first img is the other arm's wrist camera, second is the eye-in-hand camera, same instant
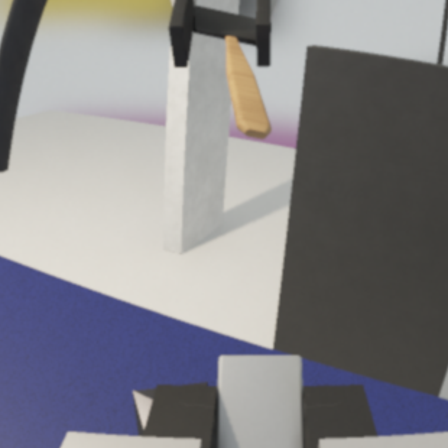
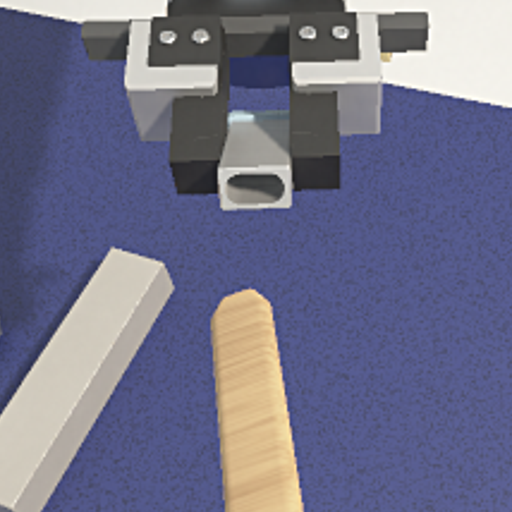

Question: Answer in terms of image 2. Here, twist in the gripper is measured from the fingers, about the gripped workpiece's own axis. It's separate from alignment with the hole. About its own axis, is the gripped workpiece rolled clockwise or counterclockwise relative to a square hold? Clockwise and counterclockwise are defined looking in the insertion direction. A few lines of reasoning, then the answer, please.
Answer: Across its leading end, its midline runs from (221, 304) to (256, 292)
Square in the fingers, that would run from (220, 300) to (257, 295)
So it's rolled about 16° counterclockwise
Final answer: Counterclockwise
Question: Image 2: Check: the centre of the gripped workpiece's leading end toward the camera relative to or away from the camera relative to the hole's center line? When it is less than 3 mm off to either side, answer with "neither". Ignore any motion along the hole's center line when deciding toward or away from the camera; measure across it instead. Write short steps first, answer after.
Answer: Image 2: leading end at (239, 298), hole at (254, 188)
Image 1: leading end at (255, 134), hole at (260, 365)
Let g be the gap along the axis, d the offset away from image 2's camera, and s the offset to the right in image 2
s ≈ 0.0 mm
In image 2 it looks 17.8 mm out along the axis: 0.37 g + 0.93 d = 17.8
In image 1 it looks 59.8 mm out along the axis: 0.91 g - 0.4 d - 0.08 s = 59.8
Solving: g = 63.1 mm, d = -6.0 mm
Final answer: Toward
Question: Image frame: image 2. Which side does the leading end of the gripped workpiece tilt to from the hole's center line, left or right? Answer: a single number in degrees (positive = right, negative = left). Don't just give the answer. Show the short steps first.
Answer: Leading end at (239, 298)
30 mm back along its center line: (255, 442)
If it were straight, that would be at (223, 405)
The difference has a component of 38.0 px right
At about 7.56 px/mm, that's 38.0 / 7.56 = 5.0 mm
Its tail end leans asin(5.0 / 30) = 10° that way, so its leading end points left
Final answer: -10
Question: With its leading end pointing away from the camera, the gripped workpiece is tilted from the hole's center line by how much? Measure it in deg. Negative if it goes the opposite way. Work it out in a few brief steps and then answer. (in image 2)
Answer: Leading end at (239, 298)
30 mm back along its center line: (255, 442)
If it were straight, that would be at (223, 405)
The difference has a component of 38.1 px away from the camera
At about 6.31 px/mm, that's 38.1 / 6.31 = 6.0 mm
Its tail end leans asin(6.0 / 30) = 12° that way, so its leading end points toward the camera
Final answer: -12
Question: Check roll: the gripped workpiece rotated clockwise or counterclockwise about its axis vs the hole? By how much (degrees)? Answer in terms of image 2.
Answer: Counterclockwise, 17°
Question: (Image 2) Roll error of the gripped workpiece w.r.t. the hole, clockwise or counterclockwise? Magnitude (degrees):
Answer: Counterclockwise, 17°
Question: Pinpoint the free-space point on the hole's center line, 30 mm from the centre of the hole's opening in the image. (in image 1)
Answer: (260, 246)
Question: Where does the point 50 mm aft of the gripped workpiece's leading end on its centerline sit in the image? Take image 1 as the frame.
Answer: (238, 67)
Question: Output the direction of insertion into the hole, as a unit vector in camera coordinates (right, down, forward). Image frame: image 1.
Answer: [0.00, 0.80, -0.60]
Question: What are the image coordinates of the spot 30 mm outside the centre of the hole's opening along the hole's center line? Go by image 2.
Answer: (246, 244)
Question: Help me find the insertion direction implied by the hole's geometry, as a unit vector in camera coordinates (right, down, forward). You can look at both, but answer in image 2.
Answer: [-0.07, -0.38, 0.92]
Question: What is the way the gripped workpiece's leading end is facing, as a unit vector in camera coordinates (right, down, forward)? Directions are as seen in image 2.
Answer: [-0.20, -0.57, 0.80]
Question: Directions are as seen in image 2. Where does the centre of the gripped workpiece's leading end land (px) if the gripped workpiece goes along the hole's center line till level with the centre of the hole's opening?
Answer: (258, 165)
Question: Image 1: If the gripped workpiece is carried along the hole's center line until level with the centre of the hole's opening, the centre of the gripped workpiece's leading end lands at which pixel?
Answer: (254, 353)
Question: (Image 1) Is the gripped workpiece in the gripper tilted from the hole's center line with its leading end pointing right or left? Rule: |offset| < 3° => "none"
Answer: Right
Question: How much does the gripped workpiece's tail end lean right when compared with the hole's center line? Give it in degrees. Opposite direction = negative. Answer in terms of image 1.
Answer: -7
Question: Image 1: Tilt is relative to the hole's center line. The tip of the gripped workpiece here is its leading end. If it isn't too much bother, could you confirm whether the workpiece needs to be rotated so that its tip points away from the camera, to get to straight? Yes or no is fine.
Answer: Yes
